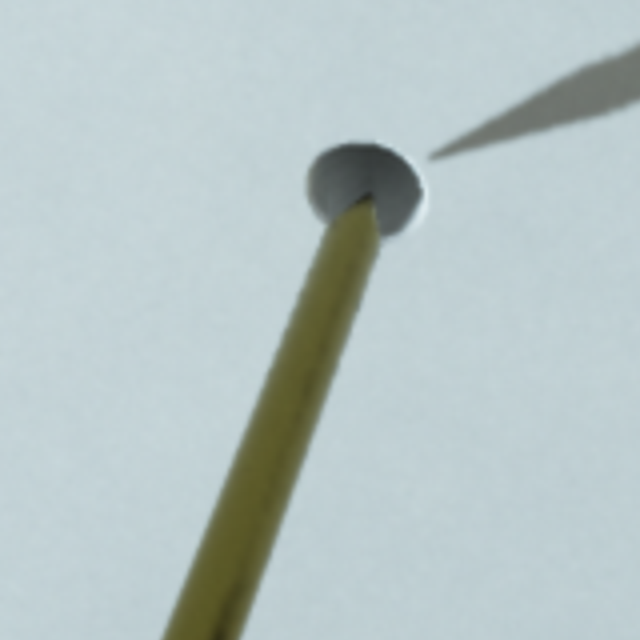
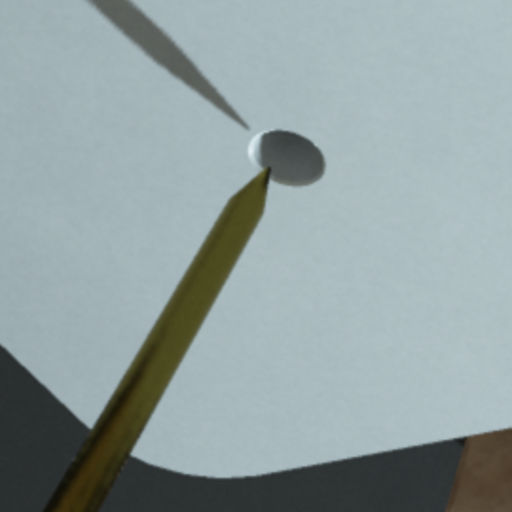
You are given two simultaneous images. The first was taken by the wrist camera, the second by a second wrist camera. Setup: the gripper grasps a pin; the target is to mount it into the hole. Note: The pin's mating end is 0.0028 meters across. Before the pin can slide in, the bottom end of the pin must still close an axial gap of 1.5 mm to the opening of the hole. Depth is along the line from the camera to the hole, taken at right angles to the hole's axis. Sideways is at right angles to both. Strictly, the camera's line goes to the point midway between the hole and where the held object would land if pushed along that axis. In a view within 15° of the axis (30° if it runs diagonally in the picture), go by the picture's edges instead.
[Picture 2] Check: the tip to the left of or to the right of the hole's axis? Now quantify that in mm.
0.9 mm left
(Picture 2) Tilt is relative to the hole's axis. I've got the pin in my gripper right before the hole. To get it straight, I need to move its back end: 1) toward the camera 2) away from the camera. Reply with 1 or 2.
1
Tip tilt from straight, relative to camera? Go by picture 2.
4° toward the camera.
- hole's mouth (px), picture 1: (366, 193)
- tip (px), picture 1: (368, 196)
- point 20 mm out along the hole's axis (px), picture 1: (298, 458)
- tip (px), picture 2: (268, 168)
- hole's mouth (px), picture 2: (287, 158)
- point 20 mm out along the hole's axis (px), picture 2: (172, 366)
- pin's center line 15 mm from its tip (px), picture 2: (176, 327)
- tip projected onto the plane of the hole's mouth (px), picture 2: (275, 155)
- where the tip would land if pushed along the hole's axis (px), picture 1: (373, 179)
